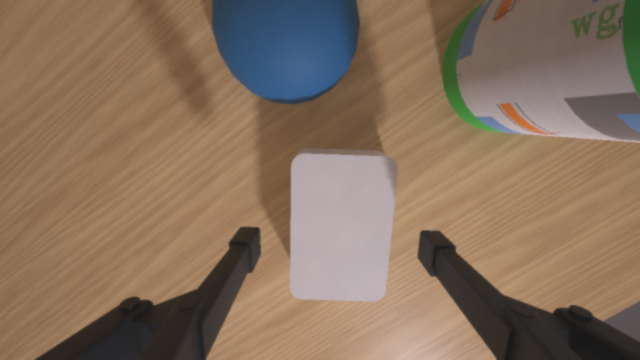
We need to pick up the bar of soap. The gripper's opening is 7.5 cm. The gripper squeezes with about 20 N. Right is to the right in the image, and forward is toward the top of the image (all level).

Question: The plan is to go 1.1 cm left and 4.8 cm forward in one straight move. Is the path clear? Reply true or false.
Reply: true
